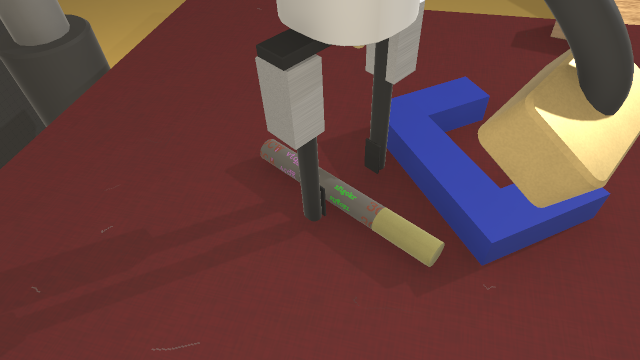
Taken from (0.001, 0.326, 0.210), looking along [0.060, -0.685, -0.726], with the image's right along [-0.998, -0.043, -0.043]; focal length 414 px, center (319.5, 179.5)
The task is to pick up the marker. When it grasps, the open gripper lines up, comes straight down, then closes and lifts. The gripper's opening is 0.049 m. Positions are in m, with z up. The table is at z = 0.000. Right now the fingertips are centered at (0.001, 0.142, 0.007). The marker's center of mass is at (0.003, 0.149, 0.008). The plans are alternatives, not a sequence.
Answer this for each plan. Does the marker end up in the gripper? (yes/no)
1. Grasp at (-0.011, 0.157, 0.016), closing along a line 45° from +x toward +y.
no
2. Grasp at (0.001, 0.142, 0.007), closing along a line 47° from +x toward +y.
yes
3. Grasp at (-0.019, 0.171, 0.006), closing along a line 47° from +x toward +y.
yes
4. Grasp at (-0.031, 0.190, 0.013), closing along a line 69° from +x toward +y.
no
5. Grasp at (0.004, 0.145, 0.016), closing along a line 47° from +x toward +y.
no
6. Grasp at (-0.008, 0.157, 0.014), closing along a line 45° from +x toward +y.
no
